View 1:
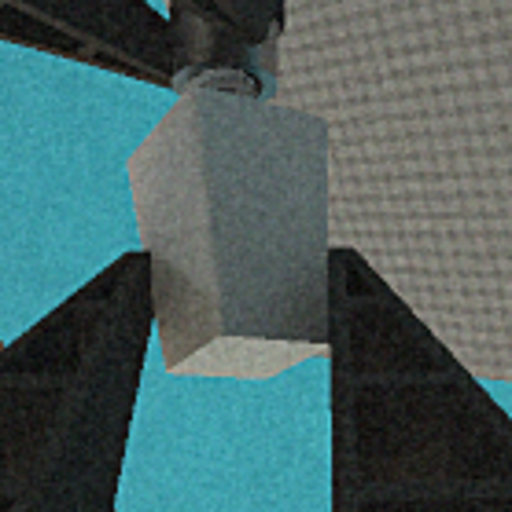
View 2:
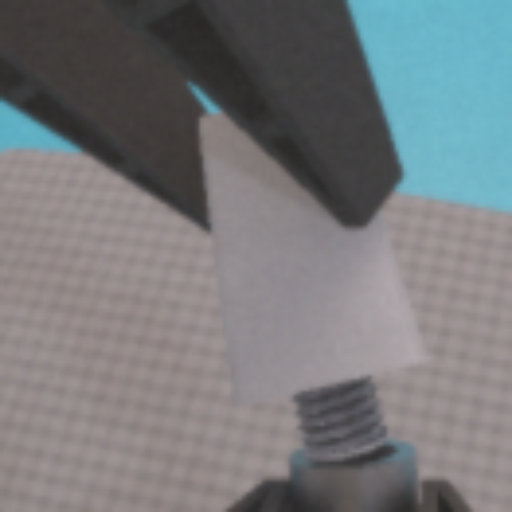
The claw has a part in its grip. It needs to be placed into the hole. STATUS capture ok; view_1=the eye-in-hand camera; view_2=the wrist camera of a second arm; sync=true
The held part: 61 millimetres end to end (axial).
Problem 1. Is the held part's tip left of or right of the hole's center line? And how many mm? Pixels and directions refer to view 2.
Left, 1 mm
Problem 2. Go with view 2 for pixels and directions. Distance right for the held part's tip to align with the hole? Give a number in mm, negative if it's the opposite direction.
1
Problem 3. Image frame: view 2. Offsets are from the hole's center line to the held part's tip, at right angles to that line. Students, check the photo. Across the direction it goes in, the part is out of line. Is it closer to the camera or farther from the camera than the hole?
Closer
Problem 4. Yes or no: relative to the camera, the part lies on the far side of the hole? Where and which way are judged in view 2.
No
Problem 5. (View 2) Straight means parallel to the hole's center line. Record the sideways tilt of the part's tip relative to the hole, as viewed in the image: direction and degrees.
Right, 9.2°
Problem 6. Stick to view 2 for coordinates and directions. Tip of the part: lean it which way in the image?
Left
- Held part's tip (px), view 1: (219, 87)
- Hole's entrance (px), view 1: (225, 86)
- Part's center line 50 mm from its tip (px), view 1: (240, 303)
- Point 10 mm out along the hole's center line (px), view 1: (223, 127)
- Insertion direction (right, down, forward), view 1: [-0.01, -0.96, 0.27]
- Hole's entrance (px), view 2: (352, 452)
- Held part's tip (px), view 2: (347, 448)
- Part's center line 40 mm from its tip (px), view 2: (296, 228)
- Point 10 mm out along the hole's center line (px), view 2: (348, 398)
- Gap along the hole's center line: 1 mm
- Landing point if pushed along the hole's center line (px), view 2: (347, 455)
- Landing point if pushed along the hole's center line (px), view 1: (220, 82)
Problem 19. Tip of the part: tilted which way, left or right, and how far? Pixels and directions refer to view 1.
5.6° to the left
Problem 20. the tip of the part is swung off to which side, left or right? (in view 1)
left
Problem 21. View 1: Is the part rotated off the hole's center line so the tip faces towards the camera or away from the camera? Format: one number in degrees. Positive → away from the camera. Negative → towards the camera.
7.4
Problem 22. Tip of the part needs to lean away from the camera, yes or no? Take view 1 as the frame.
No
